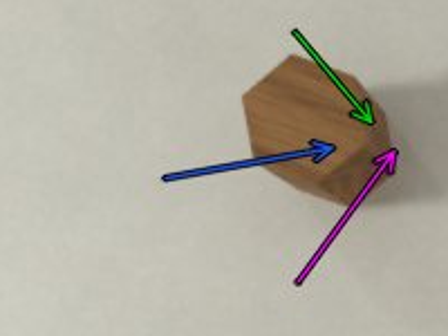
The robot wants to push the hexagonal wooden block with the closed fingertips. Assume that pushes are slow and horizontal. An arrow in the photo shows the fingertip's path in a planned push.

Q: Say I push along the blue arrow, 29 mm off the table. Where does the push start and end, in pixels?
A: From [164, 178] to [331, 148]

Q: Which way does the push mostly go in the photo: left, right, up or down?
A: right

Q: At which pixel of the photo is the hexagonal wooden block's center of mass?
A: [323, 136]

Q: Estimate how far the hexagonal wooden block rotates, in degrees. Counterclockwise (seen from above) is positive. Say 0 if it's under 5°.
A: 36
